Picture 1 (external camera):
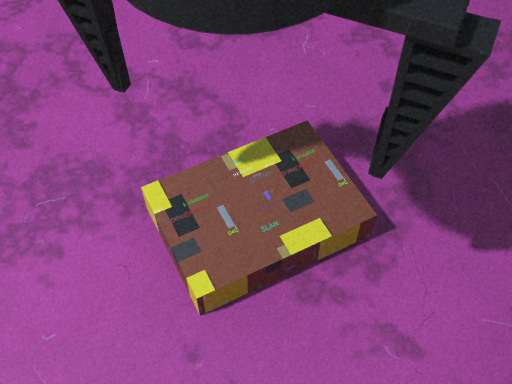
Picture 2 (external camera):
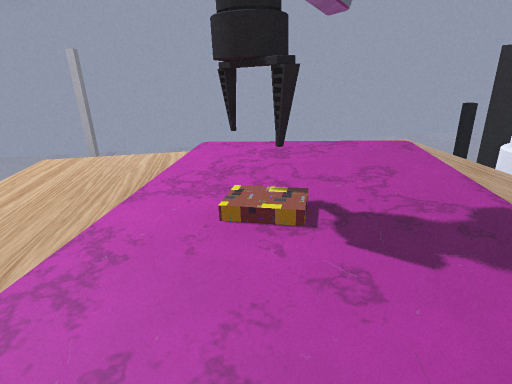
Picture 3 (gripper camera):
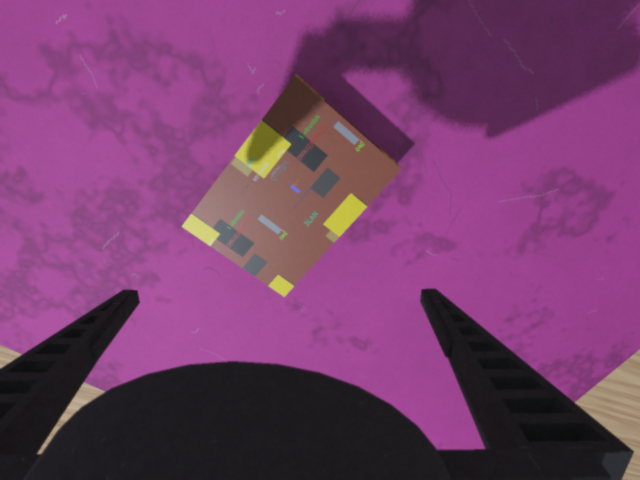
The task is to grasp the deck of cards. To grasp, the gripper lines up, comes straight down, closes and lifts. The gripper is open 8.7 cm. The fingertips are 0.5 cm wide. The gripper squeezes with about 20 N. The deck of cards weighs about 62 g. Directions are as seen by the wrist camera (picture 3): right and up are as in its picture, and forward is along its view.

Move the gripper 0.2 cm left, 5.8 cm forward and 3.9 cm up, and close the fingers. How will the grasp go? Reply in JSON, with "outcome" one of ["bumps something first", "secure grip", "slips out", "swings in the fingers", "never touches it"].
{"outcome": "secure grip"}

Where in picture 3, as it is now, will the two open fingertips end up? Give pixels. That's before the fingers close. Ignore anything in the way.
[192, 192] and [384, 192]

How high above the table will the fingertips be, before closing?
0.9 cm
